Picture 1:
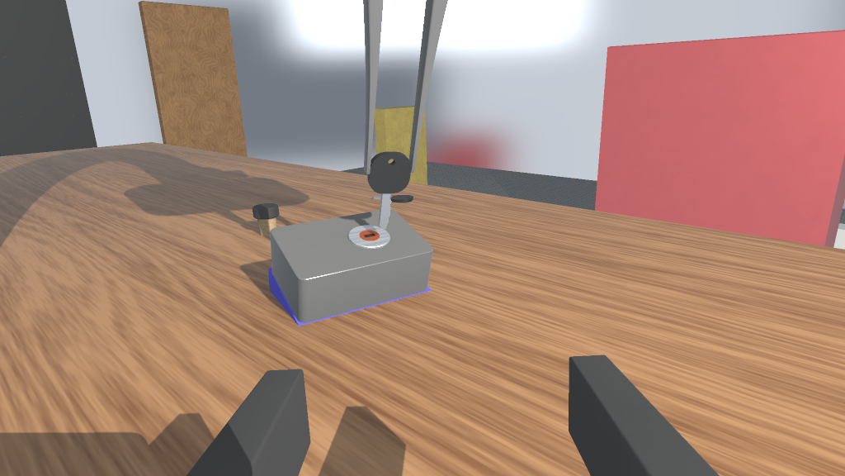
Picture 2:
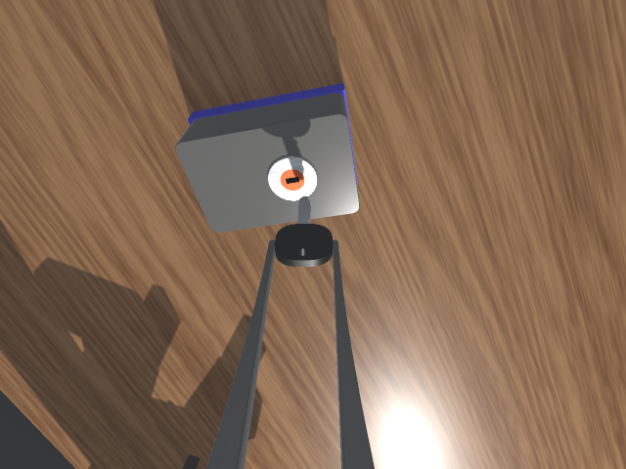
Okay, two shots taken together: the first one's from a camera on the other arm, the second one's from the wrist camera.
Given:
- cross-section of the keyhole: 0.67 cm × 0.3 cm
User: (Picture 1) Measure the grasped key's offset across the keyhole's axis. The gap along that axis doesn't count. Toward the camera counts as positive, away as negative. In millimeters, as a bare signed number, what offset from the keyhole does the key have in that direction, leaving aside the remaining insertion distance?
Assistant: 3.2
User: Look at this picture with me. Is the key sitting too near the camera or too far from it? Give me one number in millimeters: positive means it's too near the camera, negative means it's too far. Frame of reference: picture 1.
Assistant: +3.2 mm
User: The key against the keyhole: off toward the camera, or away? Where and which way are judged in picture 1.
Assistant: toward the camera
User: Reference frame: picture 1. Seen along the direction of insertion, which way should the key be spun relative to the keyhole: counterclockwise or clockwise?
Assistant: It should be spun counterclockwise.
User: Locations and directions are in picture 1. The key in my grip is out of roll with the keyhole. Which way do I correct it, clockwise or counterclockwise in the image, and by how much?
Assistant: Counterclockwise, by 10°.
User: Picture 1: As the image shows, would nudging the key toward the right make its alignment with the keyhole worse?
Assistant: Yes
